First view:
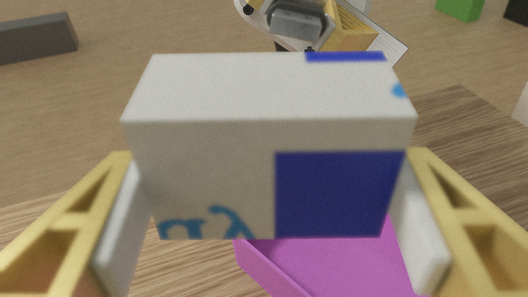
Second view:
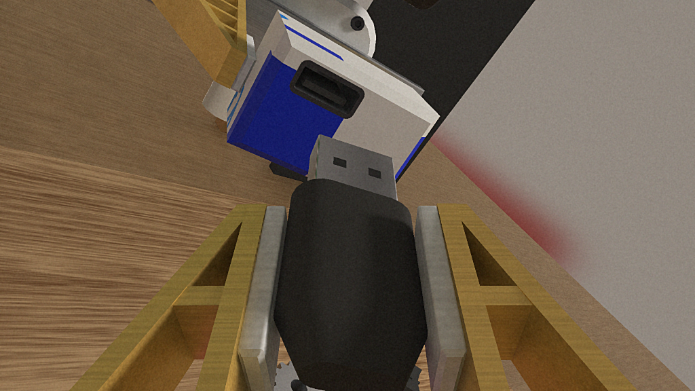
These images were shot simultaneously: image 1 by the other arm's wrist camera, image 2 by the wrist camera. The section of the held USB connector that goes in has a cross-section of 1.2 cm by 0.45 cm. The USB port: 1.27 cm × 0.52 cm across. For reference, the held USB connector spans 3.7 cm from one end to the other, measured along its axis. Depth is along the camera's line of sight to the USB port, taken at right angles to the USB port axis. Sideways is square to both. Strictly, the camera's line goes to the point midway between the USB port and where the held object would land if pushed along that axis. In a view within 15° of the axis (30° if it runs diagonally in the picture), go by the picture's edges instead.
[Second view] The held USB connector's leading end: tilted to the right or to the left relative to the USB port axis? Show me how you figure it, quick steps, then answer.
Leading end at [351, 156]
30 mm back along its center line: [352, 322]
If it were straight, that would be at [414, 289]
The difference has a component of 72.2 px to the left
At about 9.72 px/mm, that's 72.2 / 9.72 = 7.4 mm
Its tail end leans asin(7.4 / 30) = 14° that way, so its leading end points to the right
Final answer: Right

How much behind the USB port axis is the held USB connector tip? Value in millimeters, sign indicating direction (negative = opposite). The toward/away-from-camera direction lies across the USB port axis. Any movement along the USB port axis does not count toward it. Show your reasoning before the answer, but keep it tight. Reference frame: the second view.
The second view: leading end at [351, 156], USB port at [327, 90]
The first view: leading end at [295, 29], USB port at [304, 78]
Let g be the gap along the axis, d the offset away from the second view's camera, and s the offset to the right in the second view
s ≈ -1.4 mm
In the second view it looks 10.4 mm out along the axis: 0.36 g + 0.93 d + 0.02 s = 10.4
In the first view it looks 11.9 mm out along the axis: 0.51 g - 0.34 d + 0.79 s = 11.9
Solving: g = 26.2 mm, d = 1.1 mm
Final answer: 1.1

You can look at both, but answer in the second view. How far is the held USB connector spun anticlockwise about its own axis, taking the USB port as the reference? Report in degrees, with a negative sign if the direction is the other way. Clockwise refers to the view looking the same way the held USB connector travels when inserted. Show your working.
Across its leading end, its midline runs from [314, 144] to [387, 168]
Matched to the USB port, that would run from [317, 138] to [383, 173]
So it's rolled about 12° anticlockwise
Final answer: 12

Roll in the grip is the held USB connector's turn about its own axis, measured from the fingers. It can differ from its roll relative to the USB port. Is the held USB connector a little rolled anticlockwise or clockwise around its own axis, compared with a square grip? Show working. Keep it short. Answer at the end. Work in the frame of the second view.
Across its leading end, its midline runs from [314, 144] to [387, 168]
Square in the fingers, that would run from [312, 156] to [390, 156]
So it's rolled about 21° clockwise
Final answer: Clockwise

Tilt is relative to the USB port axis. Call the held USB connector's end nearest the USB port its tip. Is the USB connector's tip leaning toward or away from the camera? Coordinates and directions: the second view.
It's leaning toward the camera.

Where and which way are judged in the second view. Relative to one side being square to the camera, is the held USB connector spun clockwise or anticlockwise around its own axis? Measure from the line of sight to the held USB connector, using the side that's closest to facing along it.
Clockwise

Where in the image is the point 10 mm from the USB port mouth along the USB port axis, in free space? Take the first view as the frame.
[300, 53]

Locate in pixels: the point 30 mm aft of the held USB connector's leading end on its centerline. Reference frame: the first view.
[298, 13]

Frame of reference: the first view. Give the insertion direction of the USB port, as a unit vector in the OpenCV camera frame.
[0.00, 0.65, -0.76]

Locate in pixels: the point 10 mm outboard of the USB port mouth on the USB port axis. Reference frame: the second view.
[337, 108]

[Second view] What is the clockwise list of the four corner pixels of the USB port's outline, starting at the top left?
[306, 63], [361, 93], [347, 115], [293, 87]

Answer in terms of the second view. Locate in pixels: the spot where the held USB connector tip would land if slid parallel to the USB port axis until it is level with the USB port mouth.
[323, 97]

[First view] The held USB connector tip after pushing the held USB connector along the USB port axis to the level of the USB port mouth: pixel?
[304, 86]
